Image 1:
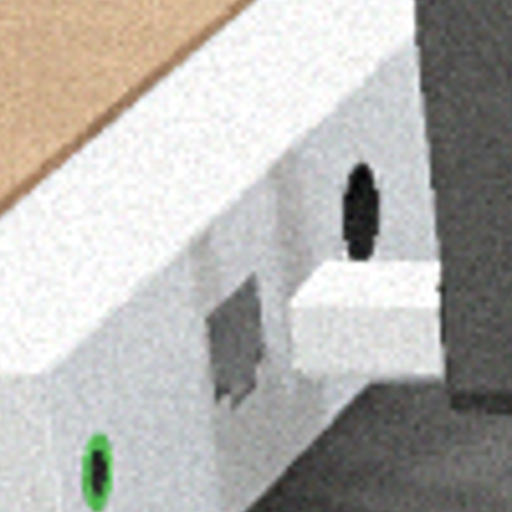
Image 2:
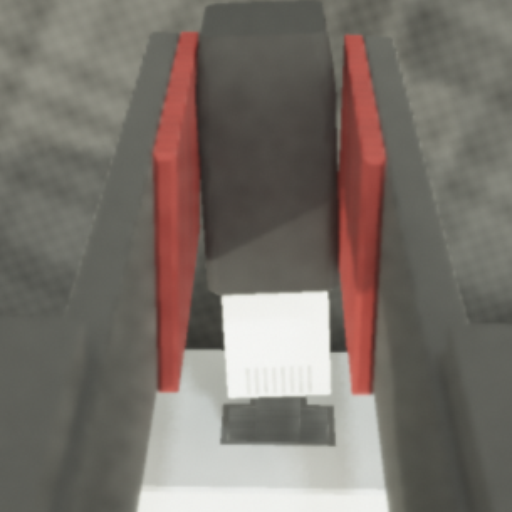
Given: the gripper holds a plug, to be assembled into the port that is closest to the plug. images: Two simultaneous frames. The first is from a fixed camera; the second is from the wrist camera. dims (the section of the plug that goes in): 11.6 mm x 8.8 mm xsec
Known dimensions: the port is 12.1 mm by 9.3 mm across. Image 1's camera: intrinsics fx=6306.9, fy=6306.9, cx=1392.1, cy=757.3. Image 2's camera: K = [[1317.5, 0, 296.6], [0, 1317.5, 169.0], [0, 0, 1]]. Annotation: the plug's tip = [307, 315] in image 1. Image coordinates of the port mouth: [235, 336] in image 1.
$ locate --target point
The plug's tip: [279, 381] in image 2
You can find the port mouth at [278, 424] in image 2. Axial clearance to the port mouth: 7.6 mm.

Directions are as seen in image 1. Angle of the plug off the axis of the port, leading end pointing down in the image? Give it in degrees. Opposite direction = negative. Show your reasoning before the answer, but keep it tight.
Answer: Leading end at [307, 315]
10 mm back along its center line: [409, 317]
If it were straight, that would be at [407, 318]
The difference has a component of 0.8 px up in the image
At about 10.52 px/mm, that's 0.8 / 10.52 = 0.1 mm
Its tail end leans asin(0.1 / 10) = 1° that way, so its leading end points down in the image
So: 1
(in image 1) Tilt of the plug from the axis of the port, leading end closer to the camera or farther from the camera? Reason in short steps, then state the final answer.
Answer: If it were straight, the plug would be seen about 69° from end-on
It's seen about 73° from end-on
Its tail end leans 73 - 69 = 4° farther from the camera, so its leading end points closer to the camera
So: closer
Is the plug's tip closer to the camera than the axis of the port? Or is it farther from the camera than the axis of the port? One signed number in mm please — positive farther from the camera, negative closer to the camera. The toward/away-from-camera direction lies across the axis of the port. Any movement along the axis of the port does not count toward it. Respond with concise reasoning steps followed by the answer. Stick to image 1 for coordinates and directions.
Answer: Image 1: leading end at [307, 315], port at [235, 336]
Image 2: leading end at [279, 381], port at [278, 424]
Let g be the gap along the axis, d the offset away from image 1's camera, and s the offset downward in image 1
s ≈ -2.3 mm
In image 1 it looks 6.7 mm out along the axis: 0.93 g + 0.37 d = 6.7
In image 2 it looks 0.0 mm across the axis (right is positive): -0.94 d + 0.35 s = 0.0
Solving: g = 7.5 mm, d = -0.9 mm
So: -0.9
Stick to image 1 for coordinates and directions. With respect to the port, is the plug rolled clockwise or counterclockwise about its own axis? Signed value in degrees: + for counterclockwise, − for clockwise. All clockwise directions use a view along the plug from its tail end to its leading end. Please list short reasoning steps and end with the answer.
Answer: Across its leading end, its midline runs from [303, 271] to [312, 358]
Matched to the port, that would run from [303, 271] to [312, 358]
So it's rolled about 0°
So: 0
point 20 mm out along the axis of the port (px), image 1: [434, 343]
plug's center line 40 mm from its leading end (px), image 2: [264, 52]
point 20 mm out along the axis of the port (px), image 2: [281, 277]
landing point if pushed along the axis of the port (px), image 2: [278, 436]
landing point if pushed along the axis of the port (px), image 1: [232, 313]
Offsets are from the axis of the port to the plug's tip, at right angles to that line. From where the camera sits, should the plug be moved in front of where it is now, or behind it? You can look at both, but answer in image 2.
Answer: behind
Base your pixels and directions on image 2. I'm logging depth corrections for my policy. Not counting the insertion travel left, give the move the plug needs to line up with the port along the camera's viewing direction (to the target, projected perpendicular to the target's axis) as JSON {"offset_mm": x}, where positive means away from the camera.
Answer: {"offset_mm": 2.4}
